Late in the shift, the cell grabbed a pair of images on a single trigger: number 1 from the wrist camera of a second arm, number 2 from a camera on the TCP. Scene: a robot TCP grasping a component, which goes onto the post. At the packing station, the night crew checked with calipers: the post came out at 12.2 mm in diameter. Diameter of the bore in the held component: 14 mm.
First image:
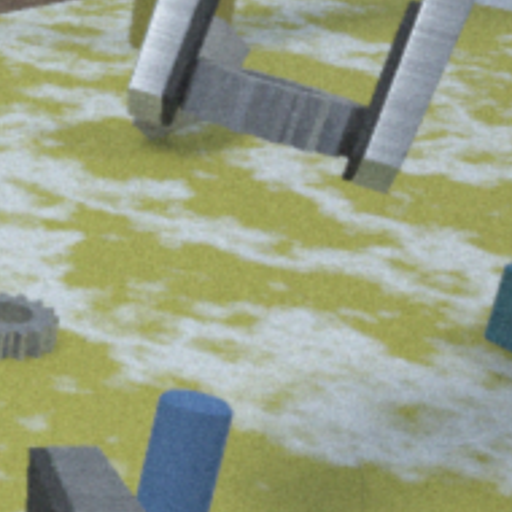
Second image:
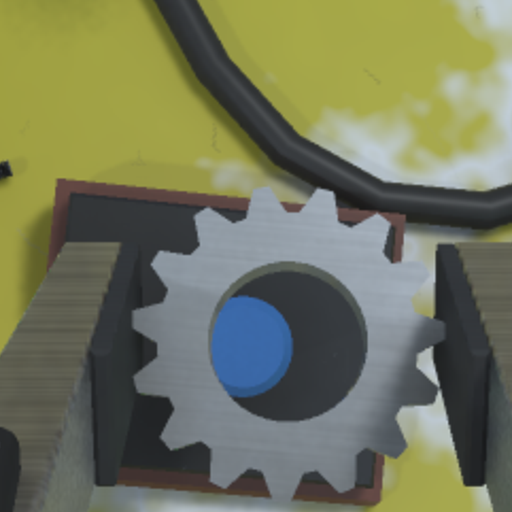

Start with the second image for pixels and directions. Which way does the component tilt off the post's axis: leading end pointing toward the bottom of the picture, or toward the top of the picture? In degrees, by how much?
Down, 4°

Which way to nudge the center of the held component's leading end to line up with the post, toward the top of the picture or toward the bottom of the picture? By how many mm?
Down, 0.7 mm

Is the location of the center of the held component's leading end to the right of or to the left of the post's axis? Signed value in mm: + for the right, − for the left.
0.0

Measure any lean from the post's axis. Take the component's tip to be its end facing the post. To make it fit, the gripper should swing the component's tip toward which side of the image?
Left

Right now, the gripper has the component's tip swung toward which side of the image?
Right
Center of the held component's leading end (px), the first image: (262, 131)
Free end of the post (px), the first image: (198, 397)
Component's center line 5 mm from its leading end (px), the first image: (274, 99)
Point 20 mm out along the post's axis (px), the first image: (227, 278)
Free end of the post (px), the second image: (243, 346)
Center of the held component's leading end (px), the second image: (287, 346)
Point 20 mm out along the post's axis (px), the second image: (260, 349)
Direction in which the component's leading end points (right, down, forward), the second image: [0.00, 0.16, 0.99]
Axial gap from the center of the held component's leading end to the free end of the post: 43.6 mm
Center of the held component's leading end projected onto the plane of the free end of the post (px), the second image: (243, 340)
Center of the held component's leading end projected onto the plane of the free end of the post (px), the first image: (197, 398)

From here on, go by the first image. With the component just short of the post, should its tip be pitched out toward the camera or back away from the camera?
Out toward the camera
